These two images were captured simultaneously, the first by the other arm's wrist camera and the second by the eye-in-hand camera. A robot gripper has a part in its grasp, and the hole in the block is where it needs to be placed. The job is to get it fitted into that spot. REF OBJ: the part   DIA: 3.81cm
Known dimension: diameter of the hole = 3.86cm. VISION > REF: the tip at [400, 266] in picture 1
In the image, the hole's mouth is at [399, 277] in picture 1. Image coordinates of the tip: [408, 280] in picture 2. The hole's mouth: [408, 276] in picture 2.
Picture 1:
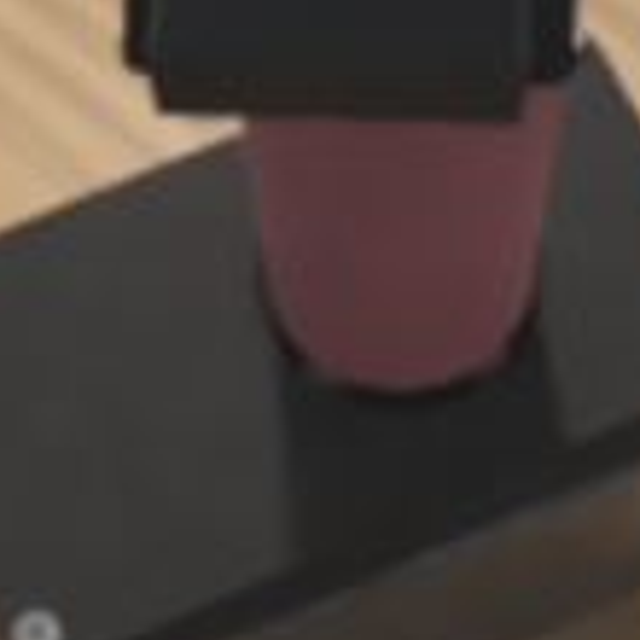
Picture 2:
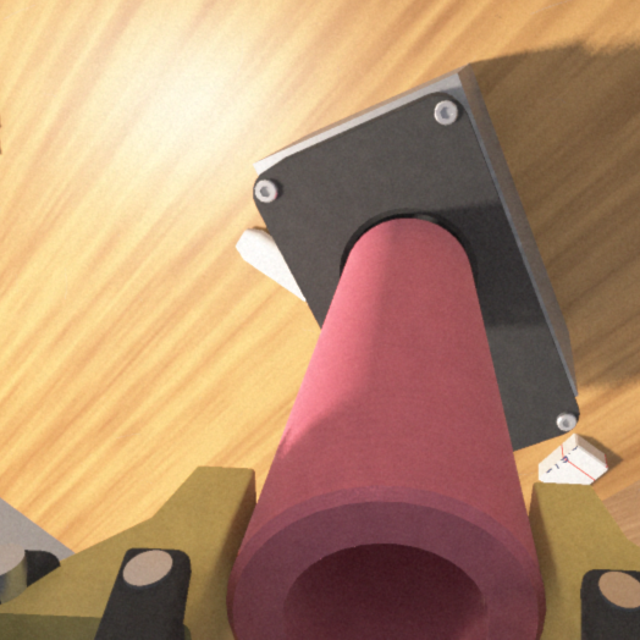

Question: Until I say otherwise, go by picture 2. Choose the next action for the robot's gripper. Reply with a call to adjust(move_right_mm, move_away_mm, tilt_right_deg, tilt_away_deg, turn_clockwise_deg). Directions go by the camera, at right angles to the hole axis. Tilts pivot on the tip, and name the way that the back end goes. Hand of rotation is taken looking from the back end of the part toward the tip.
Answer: adjust(0.1, 0.0, 0, 0, 0)
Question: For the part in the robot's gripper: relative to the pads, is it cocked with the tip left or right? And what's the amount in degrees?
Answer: 0°
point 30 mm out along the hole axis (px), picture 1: [400, 178]
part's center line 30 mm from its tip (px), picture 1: [399, 164]
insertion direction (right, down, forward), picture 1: [-0.07, 0.30, 0.95]
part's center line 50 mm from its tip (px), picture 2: [403, 358]
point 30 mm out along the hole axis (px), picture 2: [405, 315]
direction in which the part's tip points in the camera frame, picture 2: [0.01, -0.36, 0.93]
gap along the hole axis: 4 mm
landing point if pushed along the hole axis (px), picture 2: [408, 276]
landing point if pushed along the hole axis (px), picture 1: [400, 277]
